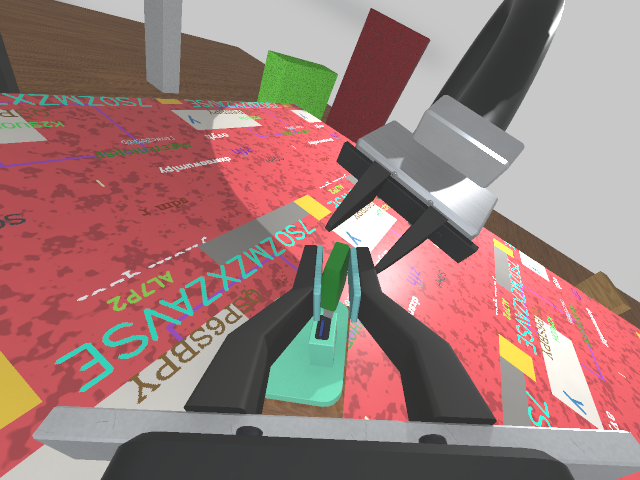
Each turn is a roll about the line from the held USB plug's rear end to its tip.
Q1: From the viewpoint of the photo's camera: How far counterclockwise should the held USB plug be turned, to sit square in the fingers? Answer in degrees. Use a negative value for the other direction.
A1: +17
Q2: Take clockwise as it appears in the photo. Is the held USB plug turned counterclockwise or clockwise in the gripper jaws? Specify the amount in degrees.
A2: Clockwise, 17°
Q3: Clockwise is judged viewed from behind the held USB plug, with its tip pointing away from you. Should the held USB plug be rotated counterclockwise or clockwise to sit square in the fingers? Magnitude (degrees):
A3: Counterclockwise, 17°
